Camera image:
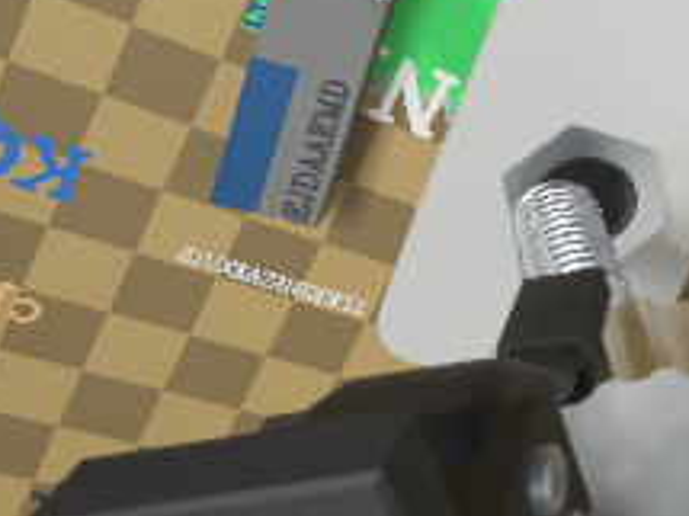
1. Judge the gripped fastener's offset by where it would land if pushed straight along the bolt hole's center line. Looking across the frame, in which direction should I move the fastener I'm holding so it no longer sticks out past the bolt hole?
To the right.
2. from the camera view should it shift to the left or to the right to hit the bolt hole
to the right
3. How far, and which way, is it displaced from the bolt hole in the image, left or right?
7 mm left
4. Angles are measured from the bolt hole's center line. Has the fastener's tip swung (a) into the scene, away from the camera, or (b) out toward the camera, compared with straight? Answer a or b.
b
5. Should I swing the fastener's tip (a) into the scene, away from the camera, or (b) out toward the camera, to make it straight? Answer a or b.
a
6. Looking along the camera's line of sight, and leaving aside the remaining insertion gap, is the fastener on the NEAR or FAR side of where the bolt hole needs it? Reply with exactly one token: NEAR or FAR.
FAR
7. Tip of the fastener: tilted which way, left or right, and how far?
10° to the left
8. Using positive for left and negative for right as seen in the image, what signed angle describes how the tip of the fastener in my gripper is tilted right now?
10°
